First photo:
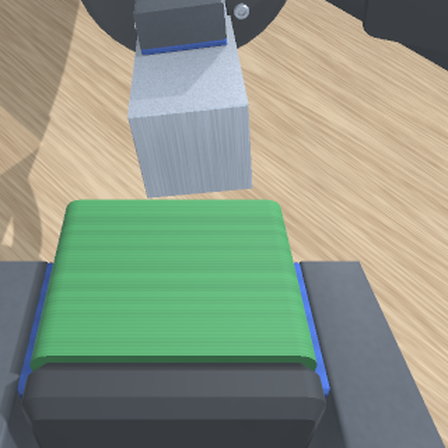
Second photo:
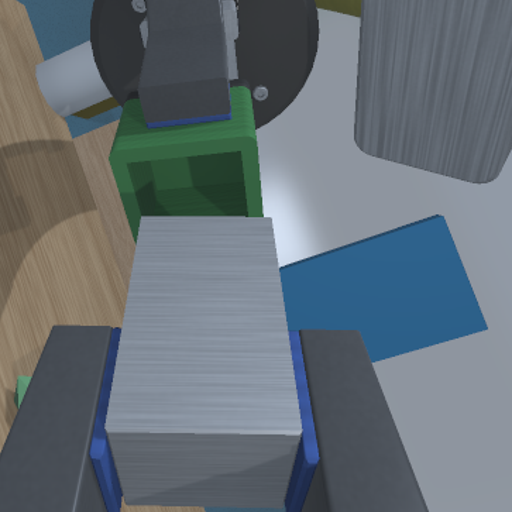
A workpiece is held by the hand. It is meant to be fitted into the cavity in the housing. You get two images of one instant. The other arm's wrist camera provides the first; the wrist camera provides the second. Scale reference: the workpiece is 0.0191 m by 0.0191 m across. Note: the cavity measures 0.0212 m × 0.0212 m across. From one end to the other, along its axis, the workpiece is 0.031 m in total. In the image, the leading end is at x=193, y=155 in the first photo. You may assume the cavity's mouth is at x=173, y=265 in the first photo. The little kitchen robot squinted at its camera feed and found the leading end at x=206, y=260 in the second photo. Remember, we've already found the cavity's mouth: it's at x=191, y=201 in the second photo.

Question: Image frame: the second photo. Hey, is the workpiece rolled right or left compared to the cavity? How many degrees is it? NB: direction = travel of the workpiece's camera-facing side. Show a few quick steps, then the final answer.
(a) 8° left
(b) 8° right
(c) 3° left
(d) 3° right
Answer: Across its leading end, its midline runs from x=146, y=259 to x=266, y=260
Matched to the cavity, that would run from x=147, y=265 to x=266, y=255
So it's rolled about 8° right
=> b

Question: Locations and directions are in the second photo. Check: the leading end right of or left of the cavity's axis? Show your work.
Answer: Leading end at x=206, y=260, cavity at x=191, y=201
Gap along the axis ≈ 19.1 mm
Pushed straight in, it lands at x=207, y=185
Its miss has a component of 14.9 px right
Scale that way ≈ 5.21 px/mm
Offset = 14.9 / 5.21 = 2.9 mm
=> Right

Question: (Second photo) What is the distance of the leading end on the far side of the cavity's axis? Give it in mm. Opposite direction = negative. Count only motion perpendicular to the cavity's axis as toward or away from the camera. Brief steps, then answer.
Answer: The second photo: leading end at x=206, y=260, cavity at x=191, y=201
The first photo: leading end at x=193, y=155, cavity at x=173, y=265
Let g be the gap along the axis, d the offset away from the second photo's camera, and s the offset to the right in the second photo
s ≈ 2.9 mm
In the second photo it looks 9.2 mm out along the axis: 0.64 g + 0.76 d - 0.02 s = 9.2
In the first photo it looks 17.6 mm out along the axis: 0.82 g - 0.1 d + 0.57 s = 17.6
Solving: g = 19.0 mm, d = -3.8 mm
=> -3.8

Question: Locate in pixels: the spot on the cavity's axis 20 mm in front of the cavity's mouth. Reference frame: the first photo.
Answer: x=173, y=166

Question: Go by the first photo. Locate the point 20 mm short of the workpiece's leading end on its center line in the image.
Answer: x=190, y=88

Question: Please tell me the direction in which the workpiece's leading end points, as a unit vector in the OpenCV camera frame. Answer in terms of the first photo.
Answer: [0.00, 0.61, -0.80]

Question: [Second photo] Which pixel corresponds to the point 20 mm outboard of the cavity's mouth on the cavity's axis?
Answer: x=187, y=280

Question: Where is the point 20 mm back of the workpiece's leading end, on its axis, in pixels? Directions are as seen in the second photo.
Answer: x=204, y=377

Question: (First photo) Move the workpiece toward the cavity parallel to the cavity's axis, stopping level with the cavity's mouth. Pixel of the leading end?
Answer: x=198, y=250

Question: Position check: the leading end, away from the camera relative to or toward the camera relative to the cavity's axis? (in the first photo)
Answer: Toward
